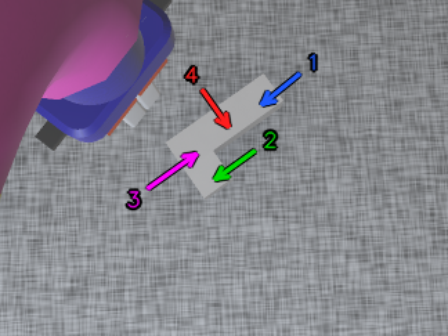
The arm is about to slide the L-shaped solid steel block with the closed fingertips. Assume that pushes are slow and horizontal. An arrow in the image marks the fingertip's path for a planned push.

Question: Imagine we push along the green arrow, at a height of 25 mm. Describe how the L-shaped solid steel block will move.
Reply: It slides, and turns clockwise by about 20° (seen from above).
